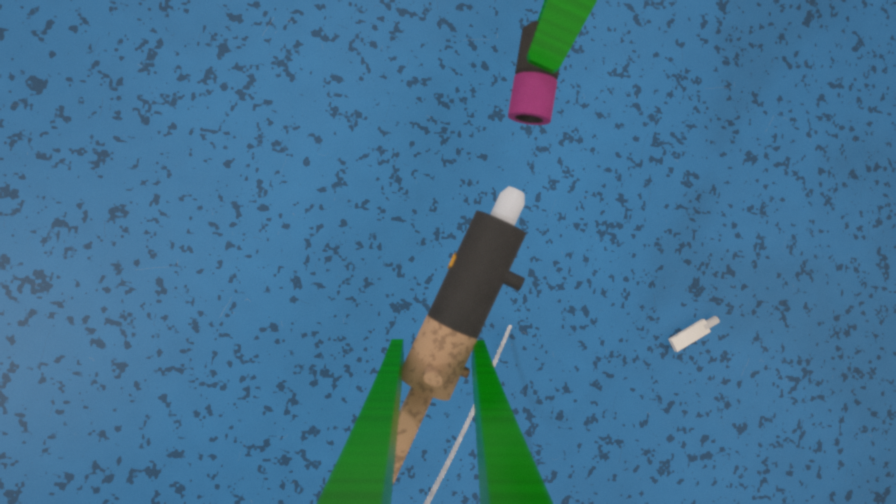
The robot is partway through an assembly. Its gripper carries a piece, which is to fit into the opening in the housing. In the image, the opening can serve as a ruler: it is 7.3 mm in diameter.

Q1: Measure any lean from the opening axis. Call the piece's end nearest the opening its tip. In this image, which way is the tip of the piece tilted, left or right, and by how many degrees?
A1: Right, 16 degrees
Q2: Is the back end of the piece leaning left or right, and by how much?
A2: Left, 16°
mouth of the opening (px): [529, 119]
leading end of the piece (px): [516, 190]
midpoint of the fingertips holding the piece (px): [437, 350]
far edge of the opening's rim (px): [528, 122]
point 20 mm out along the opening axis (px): [516, 194]
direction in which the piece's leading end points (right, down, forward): [0.43, -0.91, 0.01]
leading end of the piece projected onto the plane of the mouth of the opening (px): [527, 120]
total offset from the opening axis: 1.9 mm
